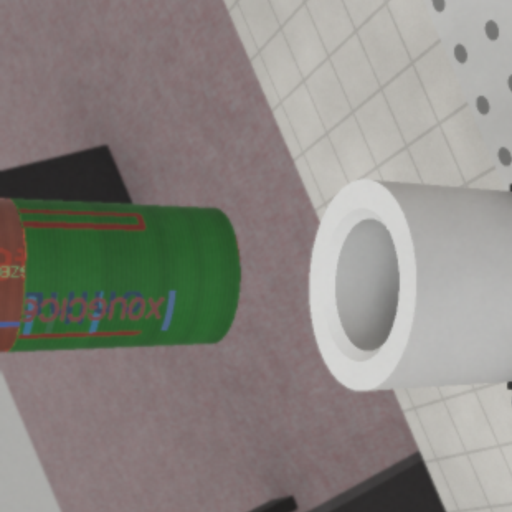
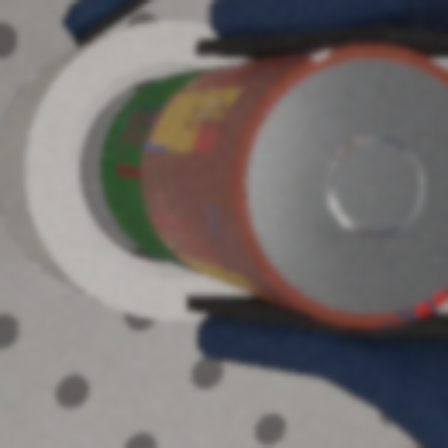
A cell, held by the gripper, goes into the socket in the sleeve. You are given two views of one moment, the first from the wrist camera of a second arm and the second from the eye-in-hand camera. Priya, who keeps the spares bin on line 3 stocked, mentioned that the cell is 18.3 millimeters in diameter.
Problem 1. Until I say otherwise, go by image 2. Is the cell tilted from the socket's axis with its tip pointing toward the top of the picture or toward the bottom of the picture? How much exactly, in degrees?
Up, 1°
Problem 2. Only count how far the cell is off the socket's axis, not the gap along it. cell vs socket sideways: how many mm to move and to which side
1.4 mm, right
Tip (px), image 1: (215, 275)
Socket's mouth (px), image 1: (358, 284)
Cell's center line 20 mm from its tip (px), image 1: (57, 275)
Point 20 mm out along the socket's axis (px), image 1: (228, 283)
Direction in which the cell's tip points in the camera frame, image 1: [0.78, 0.02, 0.62]
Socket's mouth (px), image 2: (175, 170)
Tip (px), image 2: (196, 168)
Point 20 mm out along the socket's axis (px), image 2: (209, 171)
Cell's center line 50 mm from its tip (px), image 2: (319, 180)
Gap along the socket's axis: 21.4 mm
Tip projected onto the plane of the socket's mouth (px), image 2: (161, 167)
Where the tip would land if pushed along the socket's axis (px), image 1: (355, 277)
